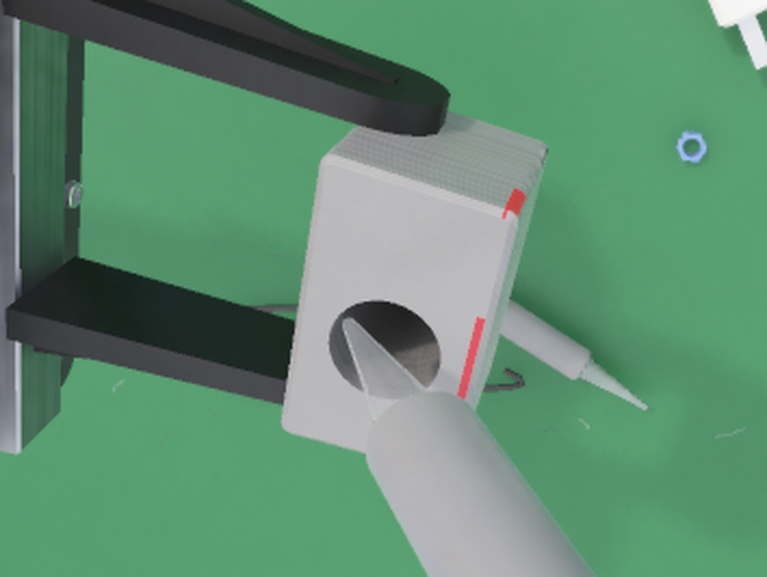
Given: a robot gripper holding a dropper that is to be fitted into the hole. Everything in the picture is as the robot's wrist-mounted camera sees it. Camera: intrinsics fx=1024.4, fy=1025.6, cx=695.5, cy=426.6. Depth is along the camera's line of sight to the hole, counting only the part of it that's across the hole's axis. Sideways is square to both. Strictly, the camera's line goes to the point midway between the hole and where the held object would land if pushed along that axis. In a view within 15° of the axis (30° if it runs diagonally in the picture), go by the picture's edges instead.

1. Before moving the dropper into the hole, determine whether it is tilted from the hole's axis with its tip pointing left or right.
left
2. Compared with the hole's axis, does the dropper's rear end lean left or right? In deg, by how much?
26.7 degrees right
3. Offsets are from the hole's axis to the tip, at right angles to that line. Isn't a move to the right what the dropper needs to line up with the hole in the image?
Yes
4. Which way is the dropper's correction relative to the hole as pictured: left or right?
Right
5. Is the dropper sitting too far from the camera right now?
No
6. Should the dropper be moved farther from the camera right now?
Yes
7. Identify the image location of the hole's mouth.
x=385, y=351
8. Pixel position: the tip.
x=348, y=323
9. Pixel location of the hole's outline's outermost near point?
x=410, y=310
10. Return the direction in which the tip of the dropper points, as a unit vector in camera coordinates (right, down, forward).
[-0.51, -0.50, 0.70]
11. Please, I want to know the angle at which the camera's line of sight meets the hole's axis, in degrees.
31.5
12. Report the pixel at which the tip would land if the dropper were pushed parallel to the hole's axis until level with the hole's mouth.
x=369, y=293
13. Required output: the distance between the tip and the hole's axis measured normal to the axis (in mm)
9.6
